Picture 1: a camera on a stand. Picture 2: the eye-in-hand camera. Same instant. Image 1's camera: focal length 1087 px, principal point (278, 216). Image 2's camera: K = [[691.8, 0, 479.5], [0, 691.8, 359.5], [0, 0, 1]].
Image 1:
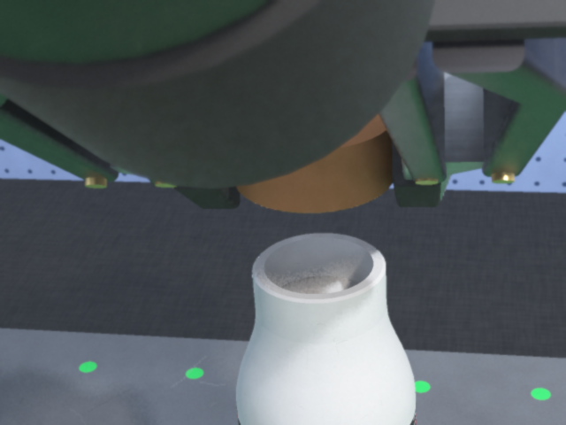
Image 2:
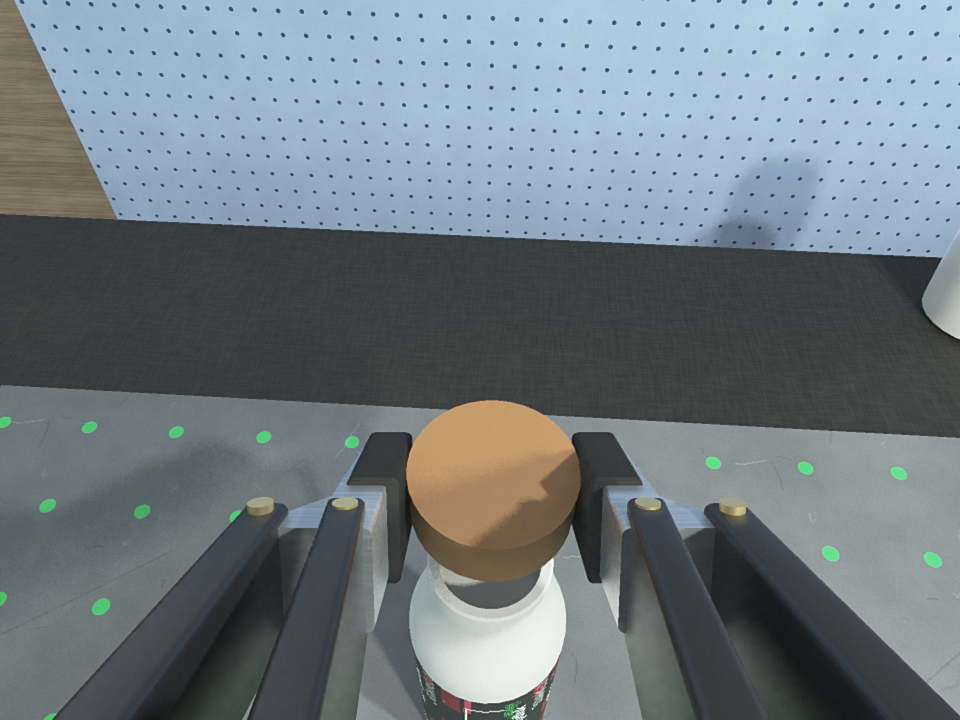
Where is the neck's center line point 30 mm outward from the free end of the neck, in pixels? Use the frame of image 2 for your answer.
(492, 499)
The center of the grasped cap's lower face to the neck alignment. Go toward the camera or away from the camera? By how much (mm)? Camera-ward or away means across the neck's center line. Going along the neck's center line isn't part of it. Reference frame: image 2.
toward, 2.4 mm
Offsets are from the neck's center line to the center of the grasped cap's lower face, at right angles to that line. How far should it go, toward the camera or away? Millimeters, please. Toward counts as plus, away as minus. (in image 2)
+2.4 mm
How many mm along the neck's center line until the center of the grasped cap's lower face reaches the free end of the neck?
23.5 mm
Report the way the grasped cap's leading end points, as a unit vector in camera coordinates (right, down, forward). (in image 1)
[0.05, 0.88, 0.47]
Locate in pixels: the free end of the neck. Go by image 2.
(490, 557)
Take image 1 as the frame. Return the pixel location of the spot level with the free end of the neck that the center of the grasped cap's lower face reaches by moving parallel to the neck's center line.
(319, 259)
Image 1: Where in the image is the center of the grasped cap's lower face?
(314, 175)
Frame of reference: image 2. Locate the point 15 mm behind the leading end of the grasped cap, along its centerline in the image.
(493, 470)
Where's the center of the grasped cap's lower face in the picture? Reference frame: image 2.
(491, 504)
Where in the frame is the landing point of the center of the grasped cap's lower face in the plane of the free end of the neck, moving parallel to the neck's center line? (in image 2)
(489, 549)
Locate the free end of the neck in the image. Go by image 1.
(318, 264)
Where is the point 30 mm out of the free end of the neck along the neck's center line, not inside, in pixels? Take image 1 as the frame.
(312, 155)
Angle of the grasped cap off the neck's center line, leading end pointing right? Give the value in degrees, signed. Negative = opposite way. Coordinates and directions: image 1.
-1
